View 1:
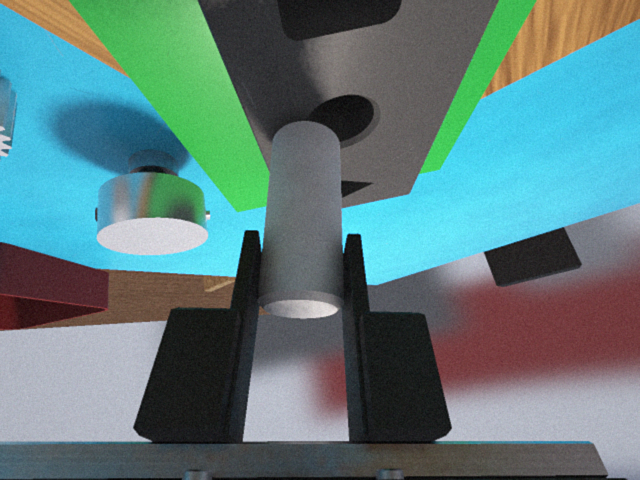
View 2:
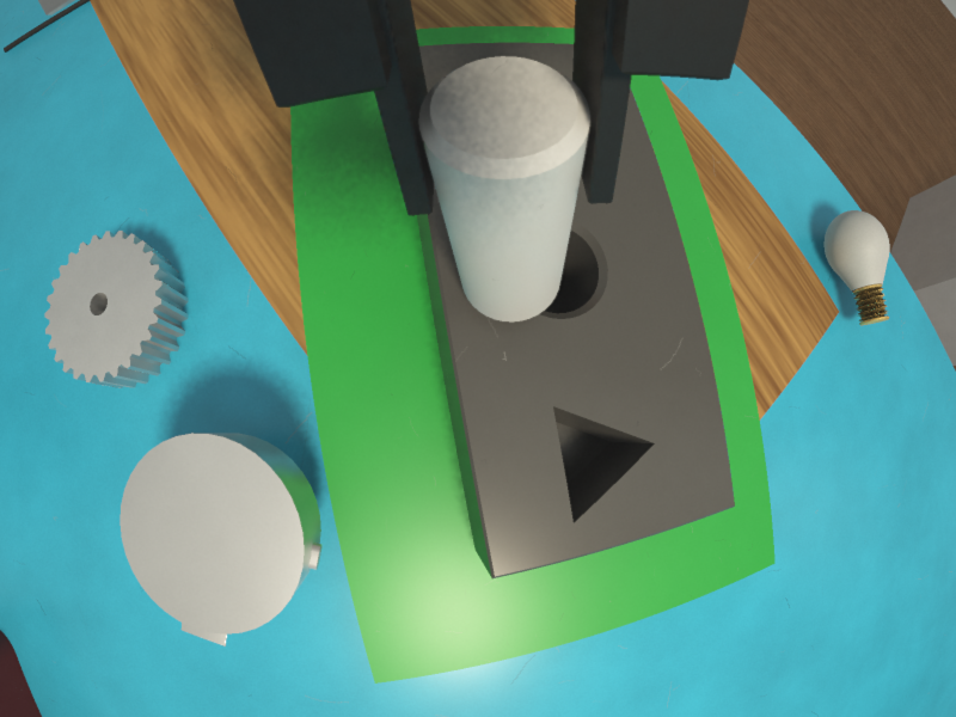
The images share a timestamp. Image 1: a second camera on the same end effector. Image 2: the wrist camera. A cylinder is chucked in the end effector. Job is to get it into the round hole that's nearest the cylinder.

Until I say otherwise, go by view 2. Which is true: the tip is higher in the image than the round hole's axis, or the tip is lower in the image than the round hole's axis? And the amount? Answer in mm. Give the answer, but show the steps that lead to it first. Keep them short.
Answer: Tip at (511, 278), round hole at (557, 265)
Gap along the axis ≈ 2.7 mm
Pushed straight in, it lands at (508, 281)
Its miss has a component of 18.4 px down in the image
Scale that way ≈ 3.53 px/mm
Offset = 18.4 / 3.53 = 5.2 mm
So: 5.2 mm lower
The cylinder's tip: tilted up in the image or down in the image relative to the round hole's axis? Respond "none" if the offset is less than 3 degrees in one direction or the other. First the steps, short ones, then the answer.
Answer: Tip at (511, 278)
50 mm back along its center line: (506, 159)
If it were straight, that would be at (572, 189)
The difference has a component of 27.9 px up in the image
At about 5.11 px/mm, that's 27.9 / 5.11 = 5.5 mm
Its back end leans asin(5.5 / 50) = 6° that way, so its tip points down in the image
So: down
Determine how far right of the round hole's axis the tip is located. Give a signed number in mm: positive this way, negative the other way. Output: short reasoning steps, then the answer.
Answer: Tip at (511, 278), round hole at (557, 265)
Gap along the axis ≈ 2.7 mm
Pushed straight in, it lands at (508, 281)
Its miss has a component of 49.1 px left
Scale that way ≈ 3.61 px/mm
Offset = 49.1 / 3.61 = 13.6 mm
So: -13.6
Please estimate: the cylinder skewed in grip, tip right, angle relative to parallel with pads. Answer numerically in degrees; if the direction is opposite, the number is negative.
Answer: 0
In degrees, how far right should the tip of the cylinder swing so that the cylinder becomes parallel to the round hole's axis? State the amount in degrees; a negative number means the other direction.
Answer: -12
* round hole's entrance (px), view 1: (341, 125)
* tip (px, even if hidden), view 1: (306, 143)
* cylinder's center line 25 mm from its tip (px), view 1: (304, 198)
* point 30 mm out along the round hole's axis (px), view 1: (360, 195)
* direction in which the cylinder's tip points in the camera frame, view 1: [0.01, -0.89, 0.45]
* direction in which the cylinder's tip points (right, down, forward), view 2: [0.08, 0.25, 0.97]
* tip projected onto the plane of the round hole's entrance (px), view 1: (305, 137)
